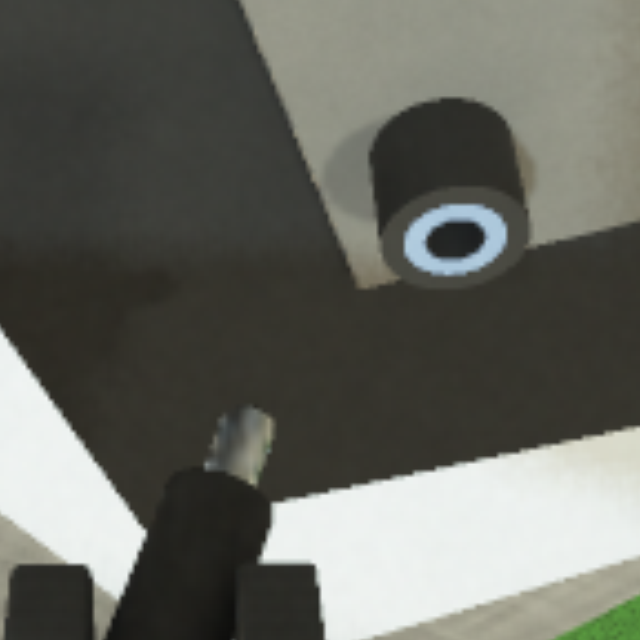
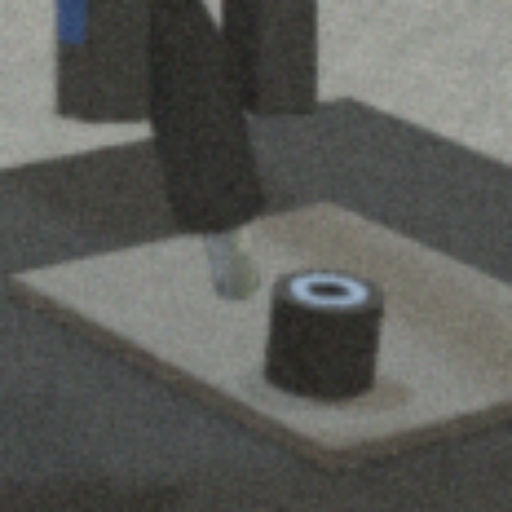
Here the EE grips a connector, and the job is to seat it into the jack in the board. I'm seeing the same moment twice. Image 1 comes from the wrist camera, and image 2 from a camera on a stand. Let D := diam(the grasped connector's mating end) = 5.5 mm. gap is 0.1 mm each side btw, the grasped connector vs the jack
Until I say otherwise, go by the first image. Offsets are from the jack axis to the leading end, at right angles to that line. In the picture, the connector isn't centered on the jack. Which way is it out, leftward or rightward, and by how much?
Leftward, 21.6 mm

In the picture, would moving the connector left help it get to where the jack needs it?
No

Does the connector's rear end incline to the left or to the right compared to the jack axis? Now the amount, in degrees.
Left, 19°

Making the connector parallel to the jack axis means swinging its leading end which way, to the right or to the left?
Left

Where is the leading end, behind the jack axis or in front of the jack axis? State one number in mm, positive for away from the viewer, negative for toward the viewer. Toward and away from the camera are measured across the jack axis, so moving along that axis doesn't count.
14.2

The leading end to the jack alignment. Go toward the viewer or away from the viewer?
Toward
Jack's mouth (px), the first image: x=455, y=239
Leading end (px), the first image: x=251, y=417
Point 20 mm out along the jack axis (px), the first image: x=482, y=405
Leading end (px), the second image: x=240, y=293
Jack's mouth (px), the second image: x=328, y=290
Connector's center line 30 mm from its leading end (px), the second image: x=184, y=69
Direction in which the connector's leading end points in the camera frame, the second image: [0.28, 0.80, 0.53]
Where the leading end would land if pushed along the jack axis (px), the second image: x=234, y=354
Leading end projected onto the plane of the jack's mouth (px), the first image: x=248, y=356
